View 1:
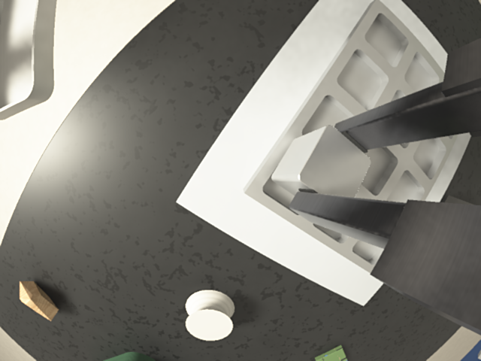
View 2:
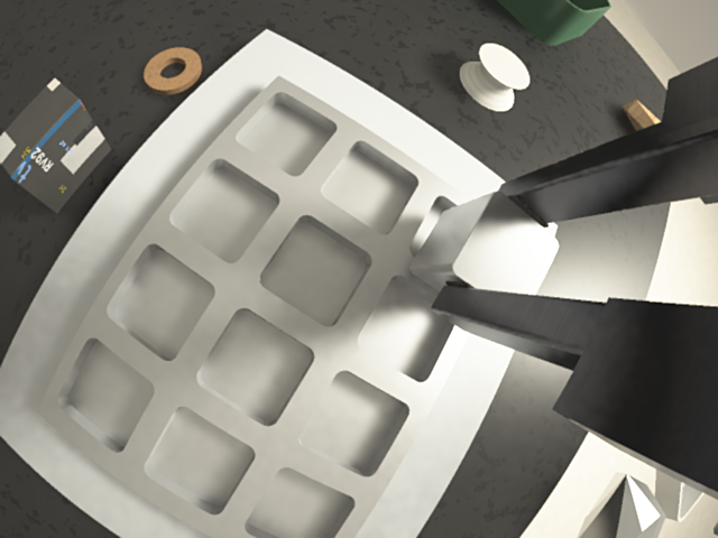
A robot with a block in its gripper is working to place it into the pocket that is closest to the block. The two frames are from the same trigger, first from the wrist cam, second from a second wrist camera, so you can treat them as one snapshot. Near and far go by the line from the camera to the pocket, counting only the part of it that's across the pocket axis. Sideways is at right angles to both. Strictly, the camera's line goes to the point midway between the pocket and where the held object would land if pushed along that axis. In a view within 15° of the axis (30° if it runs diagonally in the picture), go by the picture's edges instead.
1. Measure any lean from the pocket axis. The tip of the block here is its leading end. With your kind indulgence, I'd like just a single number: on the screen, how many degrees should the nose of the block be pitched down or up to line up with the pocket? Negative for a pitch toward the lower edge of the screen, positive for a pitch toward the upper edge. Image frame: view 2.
-8°
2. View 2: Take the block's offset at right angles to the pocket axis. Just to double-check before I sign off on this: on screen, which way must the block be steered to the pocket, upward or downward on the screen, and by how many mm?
Upward, 7 mm
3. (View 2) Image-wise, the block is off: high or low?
Low
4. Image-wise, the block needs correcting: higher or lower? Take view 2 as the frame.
Higher
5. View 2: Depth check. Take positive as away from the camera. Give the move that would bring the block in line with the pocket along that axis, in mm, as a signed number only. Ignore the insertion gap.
+6
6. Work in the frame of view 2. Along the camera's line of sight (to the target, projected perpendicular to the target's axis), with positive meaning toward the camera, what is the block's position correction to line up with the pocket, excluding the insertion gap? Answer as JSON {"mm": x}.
{"mm": -6}
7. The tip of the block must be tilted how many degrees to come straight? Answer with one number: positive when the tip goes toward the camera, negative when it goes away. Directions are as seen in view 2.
+10°
